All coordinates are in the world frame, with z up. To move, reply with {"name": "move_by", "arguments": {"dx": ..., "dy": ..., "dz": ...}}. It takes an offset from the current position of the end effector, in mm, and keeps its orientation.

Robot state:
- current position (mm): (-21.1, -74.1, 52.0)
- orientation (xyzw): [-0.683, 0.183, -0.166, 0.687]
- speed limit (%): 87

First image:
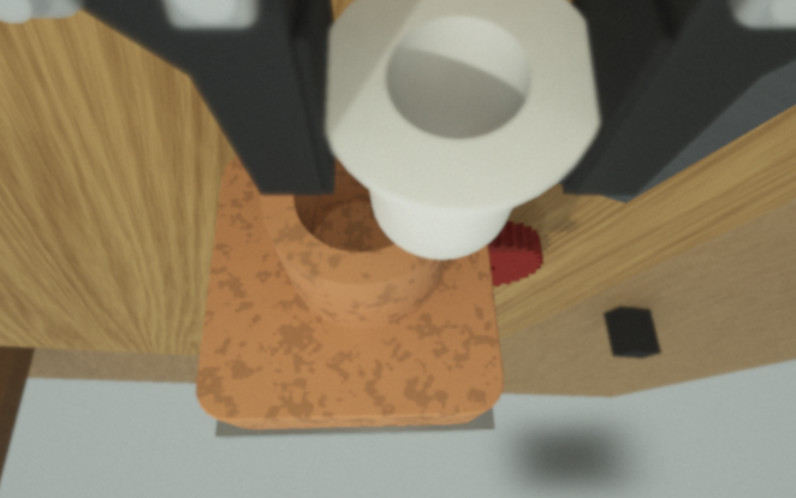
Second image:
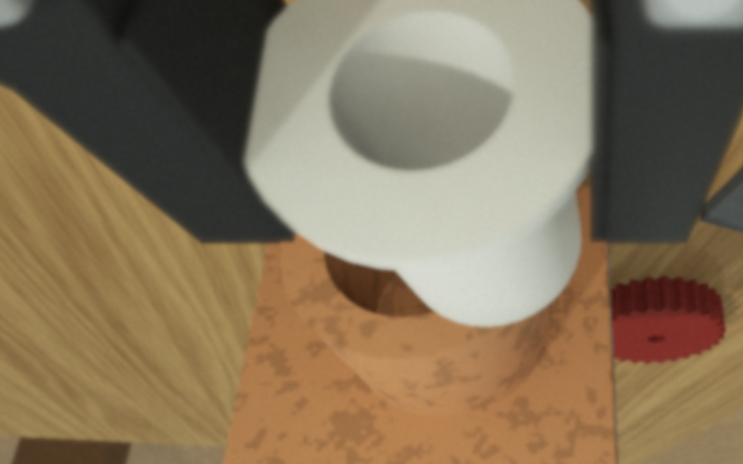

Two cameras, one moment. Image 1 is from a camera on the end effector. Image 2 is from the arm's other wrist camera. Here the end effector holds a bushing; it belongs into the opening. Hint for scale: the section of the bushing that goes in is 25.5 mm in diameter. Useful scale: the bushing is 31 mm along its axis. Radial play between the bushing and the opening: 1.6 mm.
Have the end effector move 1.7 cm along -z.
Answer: {"name": "move_by", "arguments": {"dx": 0.0, "dy": 0.0, "dz": -17.0}}
